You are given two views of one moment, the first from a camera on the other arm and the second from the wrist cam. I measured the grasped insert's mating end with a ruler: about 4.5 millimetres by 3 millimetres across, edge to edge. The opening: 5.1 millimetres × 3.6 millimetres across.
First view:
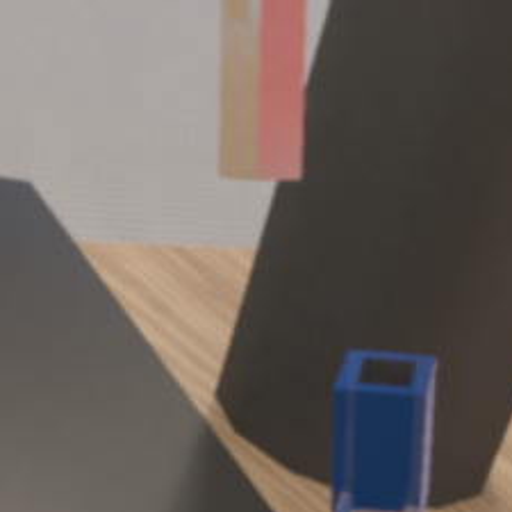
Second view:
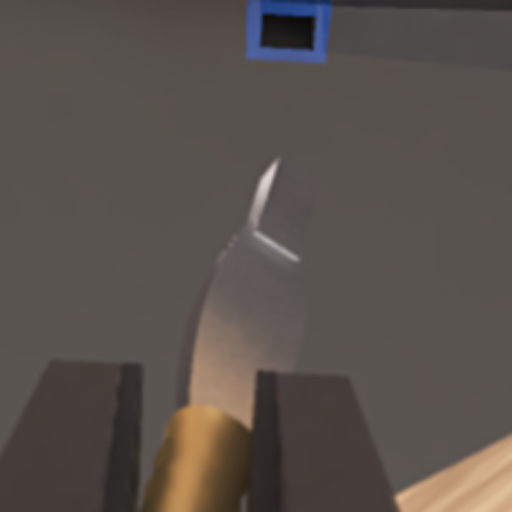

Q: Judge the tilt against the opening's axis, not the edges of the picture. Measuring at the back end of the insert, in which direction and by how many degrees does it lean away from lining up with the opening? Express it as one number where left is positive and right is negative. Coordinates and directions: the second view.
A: +10.1°
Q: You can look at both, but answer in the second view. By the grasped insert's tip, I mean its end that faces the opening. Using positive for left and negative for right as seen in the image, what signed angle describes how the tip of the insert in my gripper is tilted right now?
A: -10.1°
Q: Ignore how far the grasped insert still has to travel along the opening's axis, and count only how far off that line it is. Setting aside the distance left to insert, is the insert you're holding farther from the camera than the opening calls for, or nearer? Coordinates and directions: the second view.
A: Farther
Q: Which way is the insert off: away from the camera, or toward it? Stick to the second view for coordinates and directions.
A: away
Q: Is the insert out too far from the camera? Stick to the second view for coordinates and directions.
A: Yes
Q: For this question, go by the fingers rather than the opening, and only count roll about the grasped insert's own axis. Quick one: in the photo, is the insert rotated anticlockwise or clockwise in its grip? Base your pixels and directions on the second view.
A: It's rotated clockwise in its grip.
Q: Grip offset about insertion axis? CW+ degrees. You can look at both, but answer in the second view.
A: +28.4°
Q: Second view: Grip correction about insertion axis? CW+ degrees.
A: -28.4°
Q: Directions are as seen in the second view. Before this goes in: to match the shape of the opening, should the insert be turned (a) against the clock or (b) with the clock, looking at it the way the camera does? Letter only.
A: a
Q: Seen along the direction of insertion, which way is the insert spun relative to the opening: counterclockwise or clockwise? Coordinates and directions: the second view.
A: It's spun clockwise.
